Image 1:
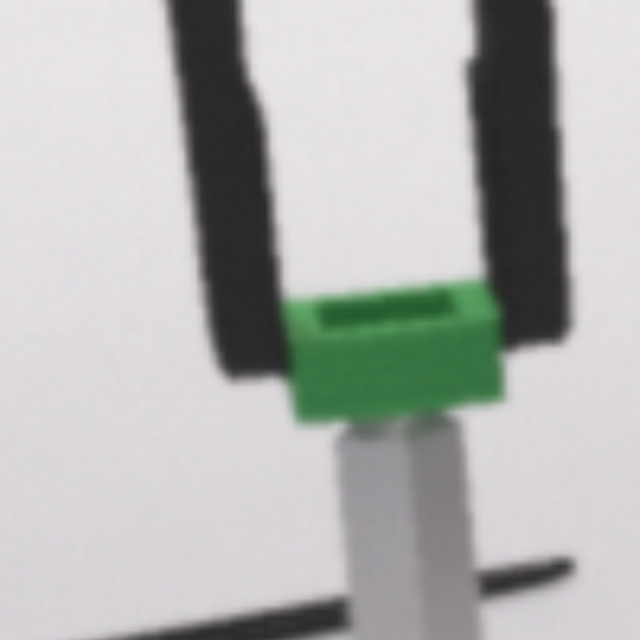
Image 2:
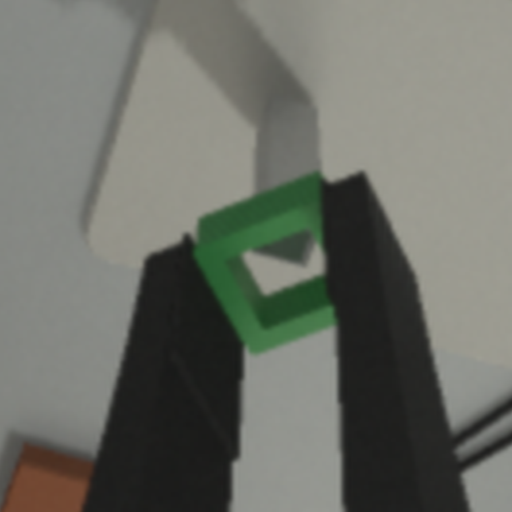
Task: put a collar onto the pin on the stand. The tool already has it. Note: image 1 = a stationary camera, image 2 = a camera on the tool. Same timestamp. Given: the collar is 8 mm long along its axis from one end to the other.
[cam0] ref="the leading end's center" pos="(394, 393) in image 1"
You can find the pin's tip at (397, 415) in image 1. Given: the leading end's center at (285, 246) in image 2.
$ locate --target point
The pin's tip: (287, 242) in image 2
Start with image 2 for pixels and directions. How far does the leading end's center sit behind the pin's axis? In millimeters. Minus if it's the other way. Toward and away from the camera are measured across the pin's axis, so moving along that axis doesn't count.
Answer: -0.8
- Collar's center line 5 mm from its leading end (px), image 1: (389, 339)
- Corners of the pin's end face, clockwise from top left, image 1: (353, 420), (391, 405), (440, 409), (402, 424)
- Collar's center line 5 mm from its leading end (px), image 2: (285, 267)
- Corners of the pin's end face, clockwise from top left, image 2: (274, 220), (312, 231), (300, 263), (262, 253)
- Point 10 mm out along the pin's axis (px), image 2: (287, 285)
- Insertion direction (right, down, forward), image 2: [0.00, -0.37, 0.93]
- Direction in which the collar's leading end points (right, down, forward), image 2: [0.00, -0.37, 0.93]
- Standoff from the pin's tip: 2.2 mm
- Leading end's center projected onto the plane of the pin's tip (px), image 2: (285, 237)
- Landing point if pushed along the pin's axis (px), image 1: (396, 417)
